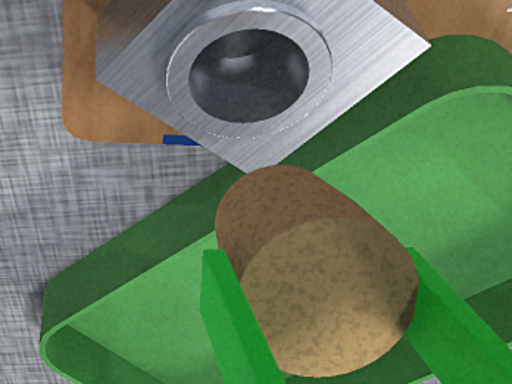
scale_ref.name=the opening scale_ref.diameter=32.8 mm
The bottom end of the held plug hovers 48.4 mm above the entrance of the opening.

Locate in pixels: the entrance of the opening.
(248, 78)

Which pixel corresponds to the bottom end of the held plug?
(275, 220)

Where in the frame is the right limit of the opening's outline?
(308, 65)

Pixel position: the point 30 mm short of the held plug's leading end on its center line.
(322, 293)

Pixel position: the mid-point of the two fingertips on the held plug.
(304, 279)

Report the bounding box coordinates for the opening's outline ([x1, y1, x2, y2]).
[188, 28, 309, 123]

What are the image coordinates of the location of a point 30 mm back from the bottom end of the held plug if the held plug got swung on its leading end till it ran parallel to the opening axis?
(301, 334)

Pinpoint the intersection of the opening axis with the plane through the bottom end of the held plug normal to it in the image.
(278, 206)

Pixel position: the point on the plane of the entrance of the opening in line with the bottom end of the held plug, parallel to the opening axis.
(246, 91)

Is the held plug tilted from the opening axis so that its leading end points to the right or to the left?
left

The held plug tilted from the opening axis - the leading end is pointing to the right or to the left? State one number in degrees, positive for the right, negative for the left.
-11

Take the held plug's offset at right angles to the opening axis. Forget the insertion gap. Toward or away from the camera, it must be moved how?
Toward the camera

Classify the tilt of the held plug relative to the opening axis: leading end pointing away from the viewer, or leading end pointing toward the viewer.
away

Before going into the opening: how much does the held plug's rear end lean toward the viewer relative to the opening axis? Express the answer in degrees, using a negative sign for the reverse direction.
+18
